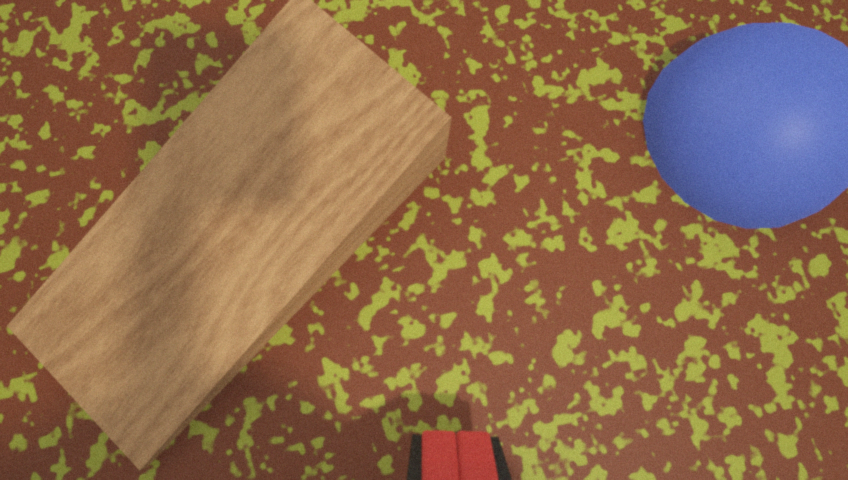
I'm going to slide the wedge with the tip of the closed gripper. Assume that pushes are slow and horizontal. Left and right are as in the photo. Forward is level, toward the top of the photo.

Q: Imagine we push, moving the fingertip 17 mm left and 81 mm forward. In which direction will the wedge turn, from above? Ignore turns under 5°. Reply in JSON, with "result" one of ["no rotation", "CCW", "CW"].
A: {"result": "CCW"}
